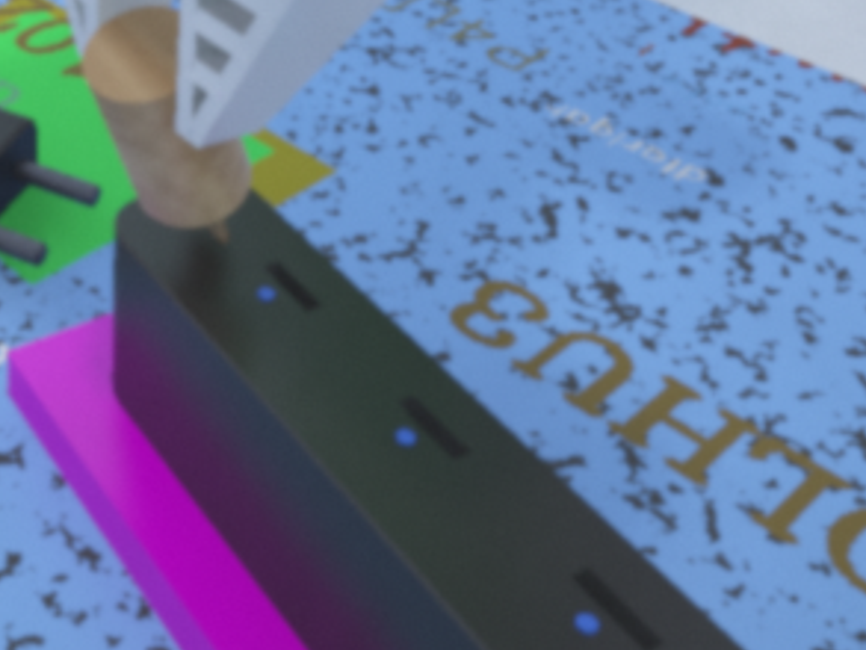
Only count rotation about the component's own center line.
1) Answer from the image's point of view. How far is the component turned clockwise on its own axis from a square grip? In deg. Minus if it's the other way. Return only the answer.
8
